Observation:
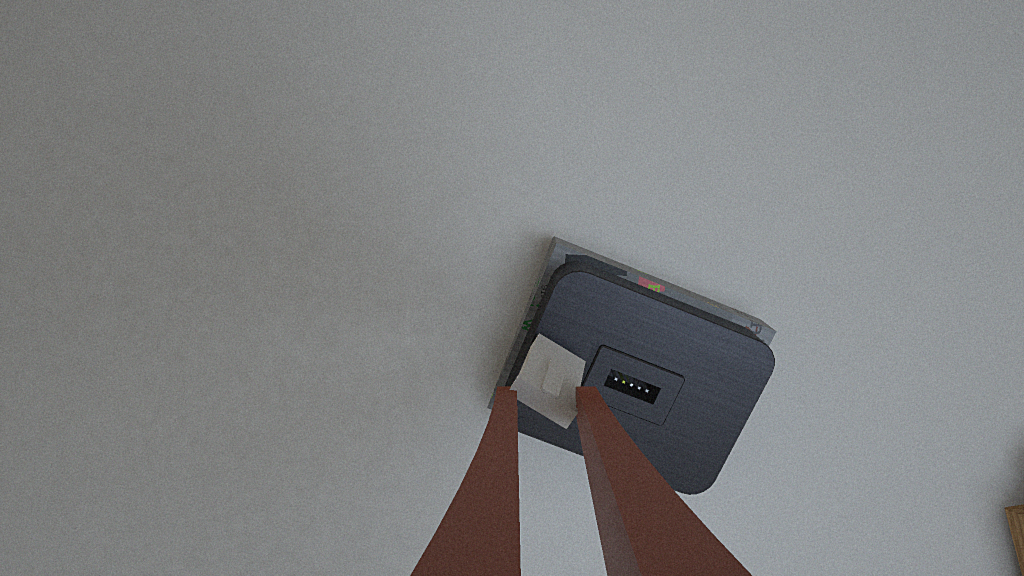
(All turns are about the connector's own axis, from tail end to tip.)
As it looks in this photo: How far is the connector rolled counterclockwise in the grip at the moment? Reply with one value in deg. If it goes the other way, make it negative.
-29
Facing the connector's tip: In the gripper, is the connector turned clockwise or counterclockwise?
counterclockwise
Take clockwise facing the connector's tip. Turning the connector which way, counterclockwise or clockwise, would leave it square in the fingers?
clockwise
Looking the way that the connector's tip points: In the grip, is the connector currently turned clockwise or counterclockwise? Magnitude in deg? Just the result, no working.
29° clockwise
